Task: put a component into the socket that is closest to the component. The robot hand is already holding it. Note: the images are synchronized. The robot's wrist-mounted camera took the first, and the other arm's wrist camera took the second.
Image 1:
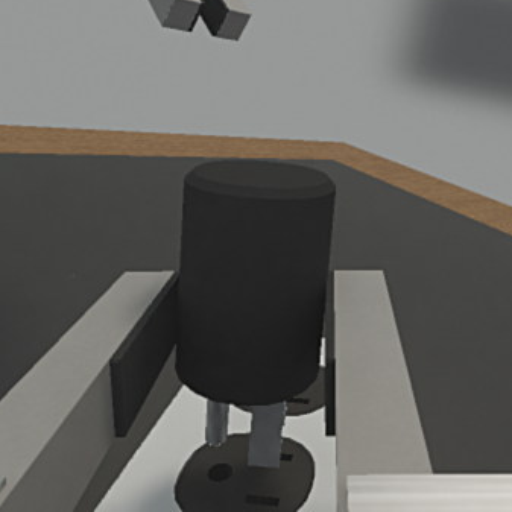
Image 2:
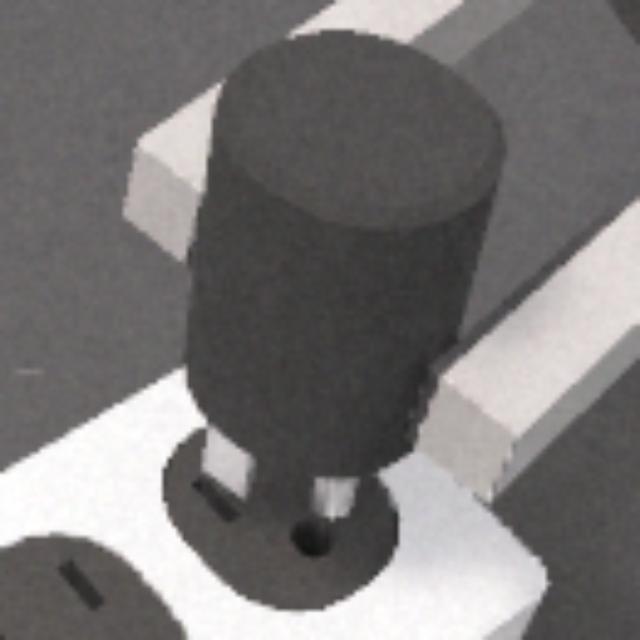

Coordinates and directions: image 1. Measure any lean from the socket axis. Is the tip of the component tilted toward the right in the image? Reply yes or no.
no

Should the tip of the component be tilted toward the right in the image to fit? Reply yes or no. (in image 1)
yes

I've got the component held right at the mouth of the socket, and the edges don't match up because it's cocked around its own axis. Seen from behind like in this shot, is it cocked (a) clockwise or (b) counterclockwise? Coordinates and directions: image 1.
b

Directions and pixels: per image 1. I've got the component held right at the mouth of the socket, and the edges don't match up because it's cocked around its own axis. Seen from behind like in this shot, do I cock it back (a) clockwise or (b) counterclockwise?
a
